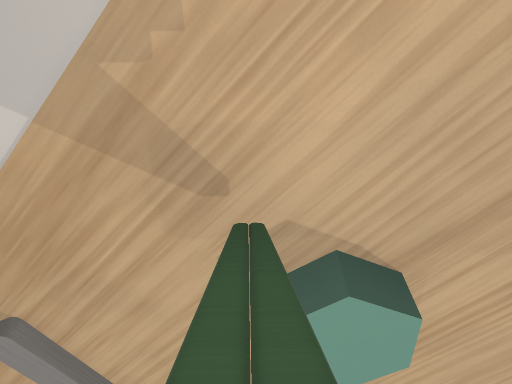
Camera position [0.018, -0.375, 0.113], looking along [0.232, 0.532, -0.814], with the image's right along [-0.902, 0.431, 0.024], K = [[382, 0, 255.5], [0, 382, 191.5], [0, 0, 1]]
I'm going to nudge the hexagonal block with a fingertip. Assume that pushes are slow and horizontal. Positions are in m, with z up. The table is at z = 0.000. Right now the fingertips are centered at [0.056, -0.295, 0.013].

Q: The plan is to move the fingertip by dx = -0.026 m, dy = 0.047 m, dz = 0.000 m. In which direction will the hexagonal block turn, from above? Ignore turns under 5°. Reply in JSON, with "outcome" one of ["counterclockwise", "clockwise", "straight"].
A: {"outcome": "clockwise"}

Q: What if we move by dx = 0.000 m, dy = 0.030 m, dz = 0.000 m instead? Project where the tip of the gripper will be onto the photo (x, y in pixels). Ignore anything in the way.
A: [282, 281]

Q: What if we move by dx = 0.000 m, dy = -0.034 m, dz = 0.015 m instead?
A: [192, 180]

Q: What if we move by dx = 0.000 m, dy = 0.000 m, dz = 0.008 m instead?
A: [249, 246]
